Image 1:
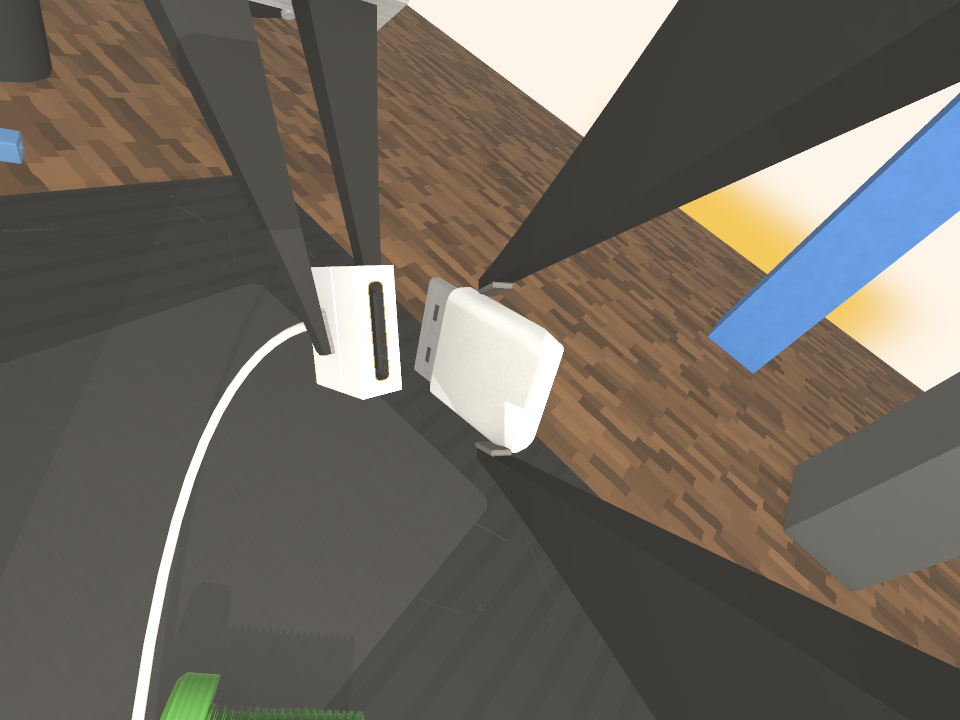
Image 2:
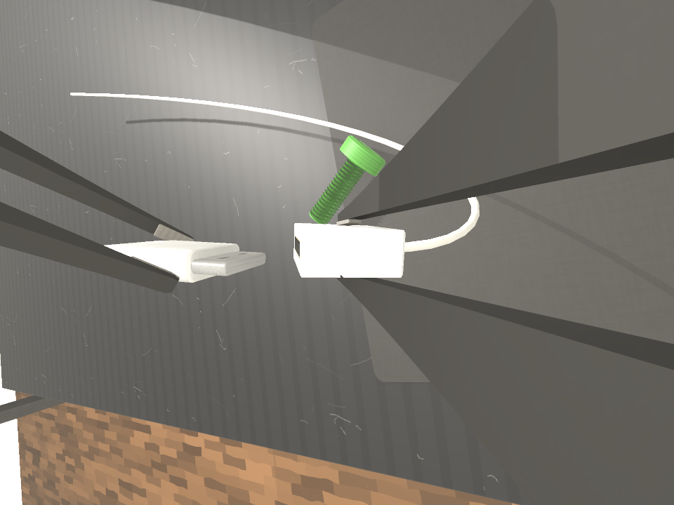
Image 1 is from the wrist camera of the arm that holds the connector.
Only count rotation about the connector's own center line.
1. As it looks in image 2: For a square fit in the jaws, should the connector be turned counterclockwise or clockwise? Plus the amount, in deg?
13° counterclockwise
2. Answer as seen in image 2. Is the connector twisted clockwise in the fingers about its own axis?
yes
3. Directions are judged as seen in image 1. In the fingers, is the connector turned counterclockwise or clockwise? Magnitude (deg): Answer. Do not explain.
13° counterclockwise
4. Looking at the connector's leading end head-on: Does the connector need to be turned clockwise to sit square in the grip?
no
